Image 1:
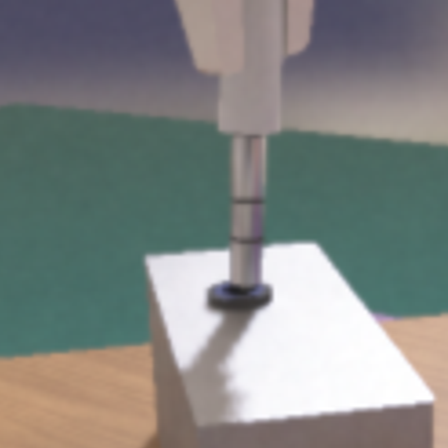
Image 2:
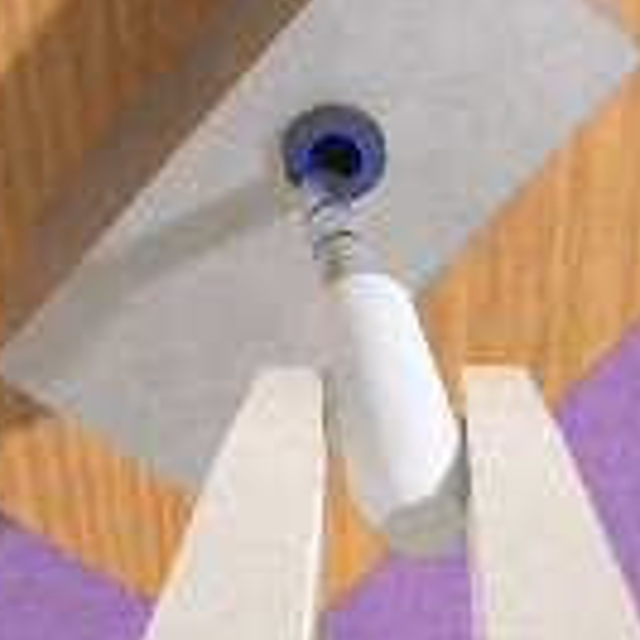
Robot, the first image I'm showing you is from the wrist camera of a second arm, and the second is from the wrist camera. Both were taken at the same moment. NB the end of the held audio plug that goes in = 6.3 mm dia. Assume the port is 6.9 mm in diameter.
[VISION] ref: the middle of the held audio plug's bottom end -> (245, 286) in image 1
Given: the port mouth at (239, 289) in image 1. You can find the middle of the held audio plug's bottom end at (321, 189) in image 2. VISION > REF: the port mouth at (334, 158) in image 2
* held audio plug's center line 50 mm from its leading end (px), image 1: (251, 22)
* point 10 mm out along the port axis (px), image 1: (237, 240)
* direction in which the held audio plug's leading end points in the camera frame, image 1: [-0.04, 0.98, 0.20]
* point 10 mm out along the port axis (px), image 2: (338, 196)
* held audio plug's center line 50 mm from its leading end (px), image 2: (394, 429)
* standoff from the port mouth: 0.002 m
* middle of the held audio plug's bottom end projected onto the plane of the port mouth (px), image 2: (320, 182)
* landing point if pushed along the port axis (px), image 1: (246, 295)
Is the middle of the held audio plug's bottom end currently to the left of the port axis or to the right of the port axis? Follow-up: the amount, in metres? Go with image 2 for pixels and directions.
left, 0.002 m
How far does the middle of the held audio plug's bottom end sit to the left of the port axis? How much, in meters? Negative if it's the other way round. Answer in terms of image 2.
+0.002
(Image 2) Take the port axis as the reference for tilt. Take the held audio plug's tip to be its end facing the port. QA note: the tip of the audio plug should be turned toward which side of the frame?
Right
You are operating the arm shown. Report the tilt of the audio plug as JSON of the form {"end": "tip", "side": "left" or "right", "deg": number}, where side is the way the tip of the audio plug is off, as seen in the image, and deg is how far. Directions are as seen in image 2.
{"end": "tip", "side": "left", "deg": 6}
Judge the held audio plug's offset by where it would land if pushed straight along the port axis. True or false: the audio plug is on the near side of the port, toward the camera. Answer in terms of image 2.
False
